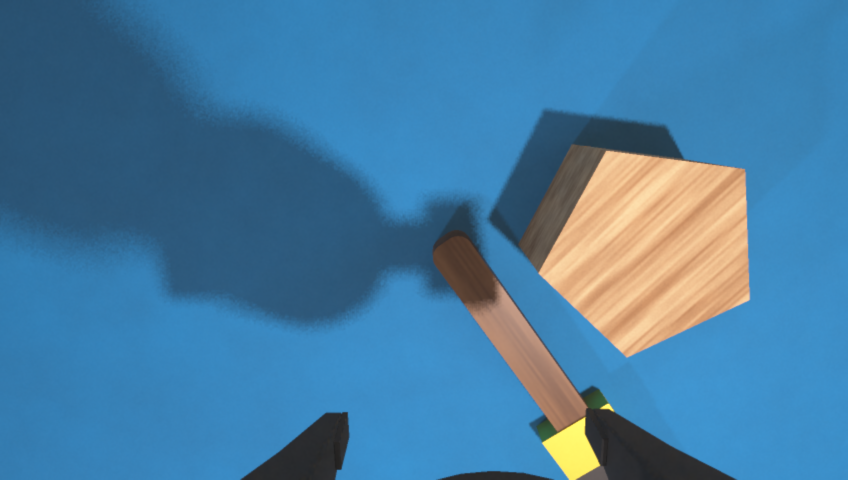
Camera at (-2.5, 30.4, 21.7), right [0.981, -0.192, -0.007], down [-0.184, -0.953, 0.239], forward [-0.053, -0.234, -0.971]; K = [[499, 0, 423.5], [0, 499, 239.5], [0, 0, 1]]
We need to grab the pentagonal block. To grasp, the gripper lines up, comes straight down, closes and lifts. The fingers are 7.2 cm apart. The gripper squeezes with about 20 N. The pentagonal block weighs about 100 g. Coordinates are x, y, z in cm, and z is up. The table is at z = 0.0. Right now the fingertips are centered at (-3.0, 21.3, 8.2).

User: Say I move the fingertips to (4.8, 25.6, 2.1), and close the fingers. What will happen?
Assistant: It's held firmly, and lifts cleanly.

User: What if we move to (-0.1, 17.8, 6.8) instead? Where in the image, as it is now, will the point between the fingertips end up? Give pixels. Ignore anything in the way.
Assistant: (564, 469)

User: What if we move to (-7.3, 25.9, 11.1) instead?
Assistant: (261, 353)

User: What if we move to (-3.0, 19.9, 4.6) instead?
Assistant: (465, 397)
